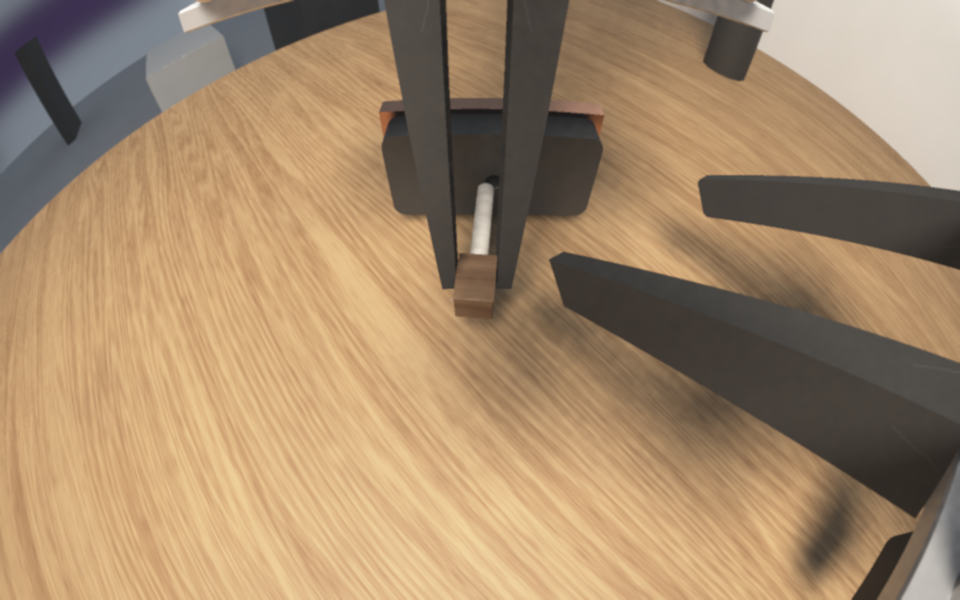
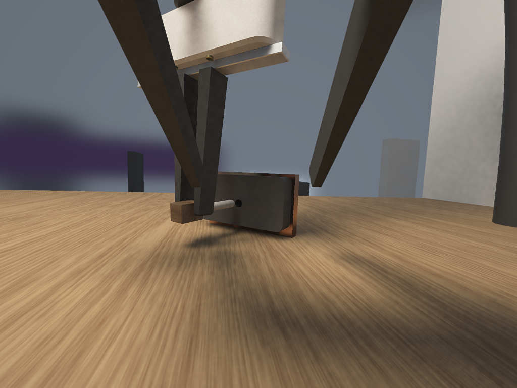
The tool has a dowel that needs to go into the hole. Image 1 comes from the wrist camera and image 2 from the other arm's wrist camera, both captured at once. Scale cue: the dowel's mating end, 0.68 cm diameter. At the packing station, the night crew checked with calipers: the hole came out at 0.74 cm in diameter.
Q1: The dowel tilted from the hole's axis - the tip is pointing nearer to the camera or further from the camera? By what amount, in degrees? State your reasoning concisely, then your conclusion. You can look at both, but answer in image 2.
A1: Tip at (232, 203)
50 mm back along its center line: (186, 211)
If it were straight, that would be at (190, 209)
The difference has a component of 4.3 px further from the camera
At about 0.97 px/mm, that's 4.3 / 0.97 = 4.4 mm
Its rear end leans asin(4.4 / 50) = 5° that way, so its tip points nearer to the camera
Final answer: nearer, 5 degrees

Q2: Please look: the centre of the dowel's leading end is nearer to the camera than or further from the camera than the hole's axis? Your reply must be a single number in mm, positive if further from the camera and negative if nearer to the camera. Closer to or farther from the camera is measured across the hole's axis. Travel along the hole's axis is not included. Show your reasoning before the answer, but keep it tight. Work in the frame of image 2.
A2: Image 2: tip at (232, 203), hole at (238, 203)
Image 1: tip at (485, 187), hole at (493, 182)
Let g be the gap along the axis, d the offset away from image 2's camera, and s the offset downward in image 2
s ≈ -1.1 mm
In image 2 it looks 5.2 mm out along the axis: 0.59 g + 0.81 d = 5.2
In image 1 it looks -3.5 mm across the axis (right is positive): -0.99 d + 0.17 s = -3.5
Solving: g = 4.2 mm, d = 3.3 mm
Final answer: 3.3

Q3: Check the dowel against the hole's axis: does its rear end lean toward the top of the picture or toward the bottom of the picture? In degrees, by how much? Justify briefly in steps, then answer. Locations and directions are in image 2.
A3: Tip at (232, 203)
50 mm back along its center line: (186, 211)
If it were straight, that would be at (190, 209)
The difference has a component of 0.9 px toward the bottom of the picture
At about 1.39 px/mm, that's 0.9 / 1.39 = 0.6 mm
Its rear end leans asin(0.6 / 50) = 1° that way, so its tip points toward the top of the picture
Final answer: down, 1 degree
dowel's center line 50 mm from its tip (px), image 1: (475, 287)
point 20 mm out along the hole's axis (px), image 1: (495, 214)
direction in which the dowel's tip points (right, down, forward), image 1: [0.08, -0.87, 0.49]
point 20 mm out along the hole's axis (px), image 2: (224, 205)
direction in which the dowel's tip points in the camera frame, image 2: [0.58, -0.09, 0.81]
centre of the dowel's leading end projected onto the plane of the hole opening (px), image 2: (235, 202)
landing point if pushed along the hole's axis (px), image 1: (485, 181)
